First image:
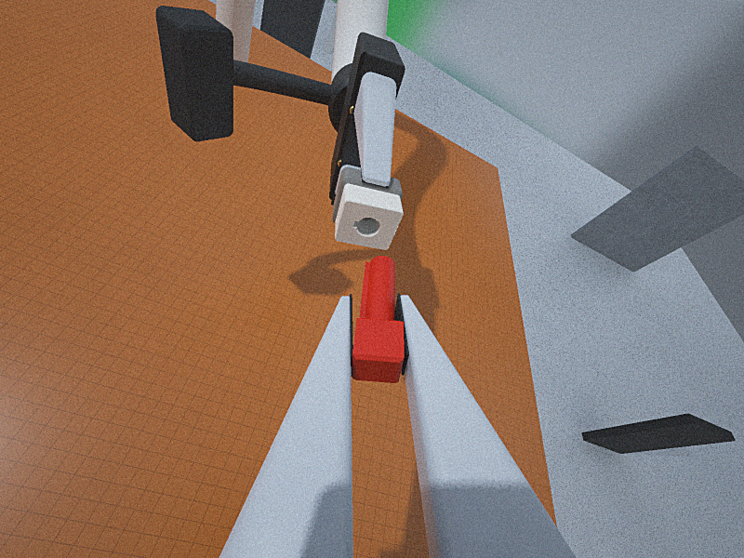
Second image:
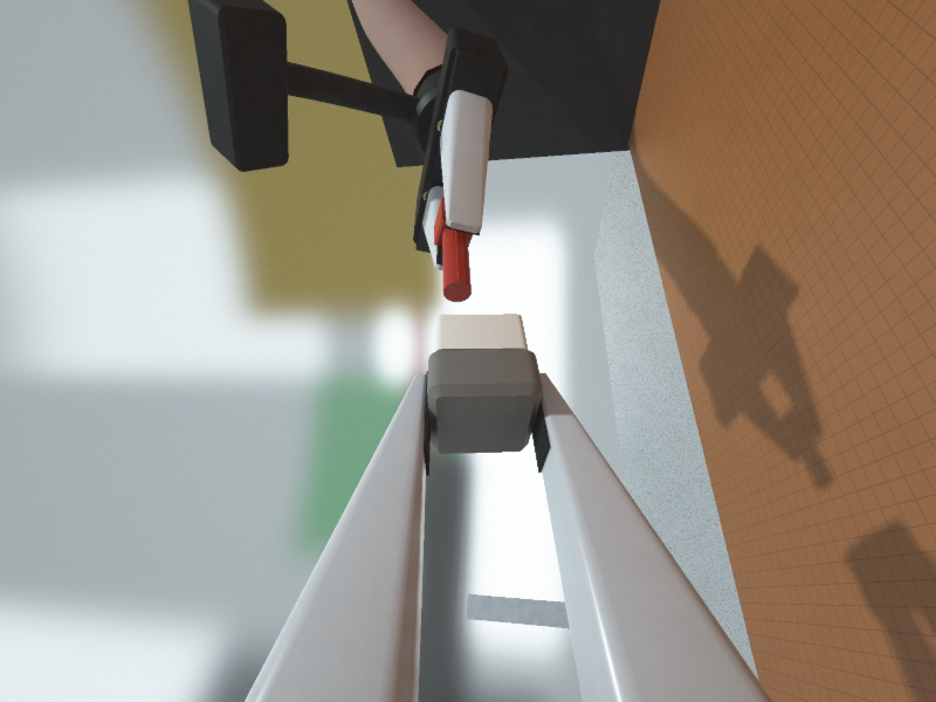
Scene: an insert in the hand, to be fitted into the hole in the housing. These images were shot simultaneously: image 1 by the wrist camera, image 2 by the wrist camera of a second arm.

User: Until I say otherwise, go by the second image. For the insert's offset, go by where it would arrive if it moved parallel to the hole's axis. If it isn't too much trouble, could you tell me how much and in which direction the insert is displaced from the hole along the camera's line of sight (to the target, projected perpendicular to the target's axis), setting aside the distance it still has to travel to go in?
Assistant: 2.4 mm away from the camera
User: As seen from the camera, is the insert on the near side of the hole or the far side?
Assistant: far
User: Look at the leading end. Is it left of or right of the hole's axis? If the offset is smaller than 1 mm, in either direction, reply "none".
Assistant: left
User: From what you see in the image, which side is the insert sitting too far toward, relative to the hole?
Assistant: The left
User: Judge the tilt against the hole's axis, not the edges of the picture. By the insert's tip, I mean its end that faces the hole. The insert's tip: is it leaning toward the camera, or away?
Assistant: away
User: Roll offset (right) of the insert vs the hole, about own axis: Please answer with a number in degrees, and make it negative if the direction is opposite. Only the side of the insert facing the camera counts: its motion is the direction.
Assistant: 14
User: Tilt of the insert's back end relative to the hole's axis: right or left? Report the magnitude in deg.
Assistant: 0 degrees
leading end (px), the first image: [382, 265]
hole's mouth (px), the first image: [368, 227]
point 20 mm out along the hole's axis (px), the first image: [370, 258]
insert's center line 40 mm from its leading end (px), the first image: [377, 359]
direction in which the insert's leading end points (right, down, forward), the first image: [0.06, -0.71, 0.71]
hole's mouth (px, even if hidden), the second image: [477, 347]
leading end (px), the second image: [457, 292]
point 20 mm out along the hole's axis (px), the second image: [473, 302]
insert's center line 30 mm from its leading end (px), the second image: [455, 236]
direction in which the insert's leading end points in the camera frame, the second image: [0.05, 0.81, -0.58]
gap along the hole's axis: 28.4 mm
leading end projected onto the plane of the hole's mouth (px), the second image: [459, 353]
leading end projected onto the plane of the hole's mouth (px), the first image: [377, 219]
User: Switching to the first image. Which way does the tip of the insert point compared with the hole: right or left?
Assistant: Right
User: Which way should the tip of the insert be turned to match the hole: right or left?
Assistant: Left
